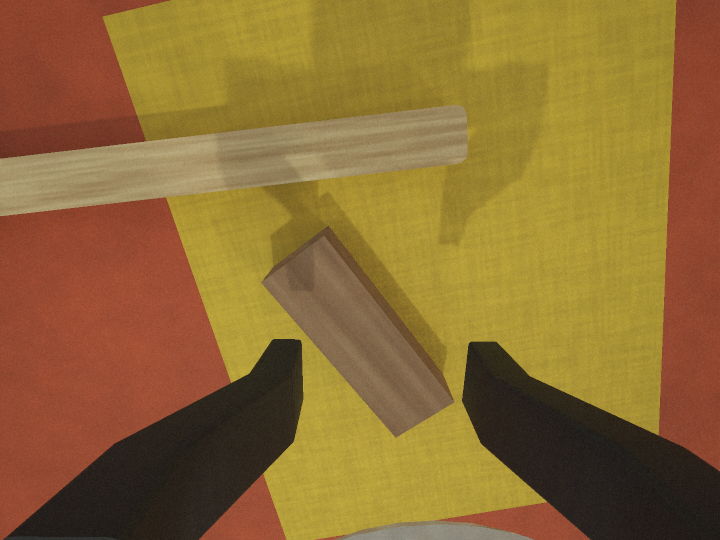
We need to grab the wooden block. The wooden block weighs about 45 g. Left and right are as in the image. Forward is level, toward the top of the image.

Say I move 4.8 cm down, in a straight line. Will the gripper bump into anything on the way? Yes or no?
Yes
